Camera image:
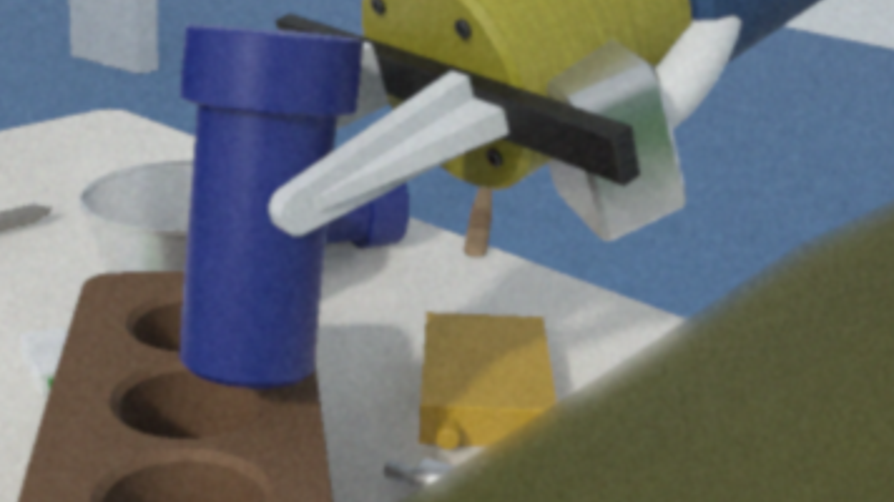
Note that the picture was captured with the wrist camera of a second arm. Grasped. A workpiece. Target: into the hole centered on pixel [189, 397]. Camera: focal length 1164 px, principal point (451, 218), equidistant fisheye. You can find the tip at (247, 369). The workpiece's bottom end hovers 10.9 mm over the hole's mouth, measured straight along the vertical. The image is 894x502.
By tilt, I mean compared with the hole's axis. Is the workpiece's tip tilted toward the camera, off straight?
Yes.

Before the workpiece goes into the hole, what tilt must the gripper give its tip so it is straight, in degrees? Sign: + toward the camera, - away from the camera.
-10°

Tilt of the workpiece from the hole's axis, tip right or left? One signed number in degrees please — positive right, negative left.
-6

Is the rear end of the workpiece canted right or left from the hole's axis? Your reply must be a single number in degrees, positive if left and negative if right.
-6

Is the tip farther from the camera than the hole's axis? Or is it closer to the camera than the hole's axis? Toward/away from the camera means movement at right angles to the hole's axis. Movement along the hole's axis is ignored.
Closer

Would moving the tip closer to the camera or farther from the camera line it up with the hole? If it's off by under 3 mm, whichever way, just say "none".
Farther
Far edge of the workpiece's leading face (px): (244, 351)
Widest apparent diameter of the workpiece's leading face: 118 px
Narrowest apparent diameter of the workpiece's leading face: 36 px
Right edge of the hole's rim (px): (262, 394)
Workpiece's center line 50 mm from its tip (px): (263, 158)
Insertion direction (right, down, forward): [-0.05, 0.94, 0.35]
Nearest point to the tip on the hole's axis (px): (187, 357)
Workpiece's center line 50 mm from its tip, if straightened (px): (242, 166)
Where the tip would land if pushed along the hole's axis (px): (248, 409)
